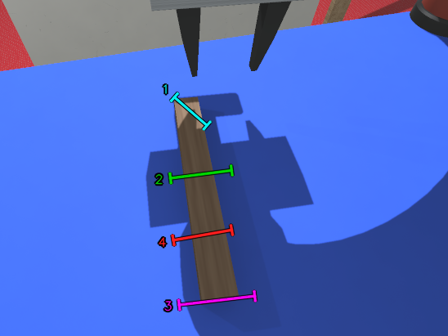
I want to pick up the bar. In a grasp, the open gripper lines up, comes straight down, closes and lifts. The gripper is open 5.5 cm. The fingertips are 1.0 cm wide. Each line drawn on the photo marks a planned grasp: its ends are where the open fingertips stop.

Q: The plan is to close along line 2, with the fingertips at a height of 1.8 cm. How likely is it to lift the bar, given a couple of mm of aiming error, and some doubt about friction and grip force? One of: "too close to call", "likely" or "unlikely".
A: unlikely
